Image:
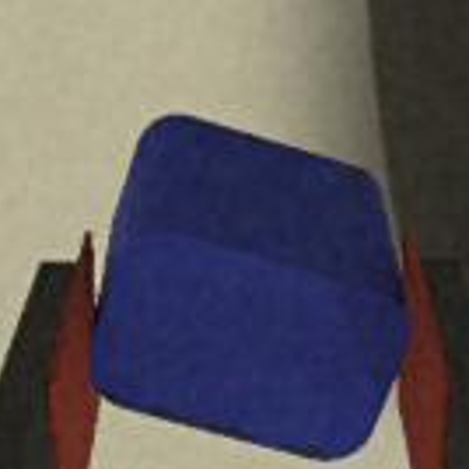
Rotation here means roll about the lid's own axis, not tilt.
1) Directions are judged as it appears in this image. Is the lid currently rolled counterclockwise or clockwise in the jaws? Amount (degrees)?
Clockwise, 18°
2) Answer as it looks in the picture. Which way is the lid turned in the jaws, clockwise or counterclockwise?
Clockwise
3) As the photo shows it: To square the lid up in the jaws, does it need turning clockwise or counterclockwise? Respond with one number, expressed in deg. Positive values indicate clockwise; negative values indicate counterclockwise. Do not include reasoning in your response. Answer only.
-18
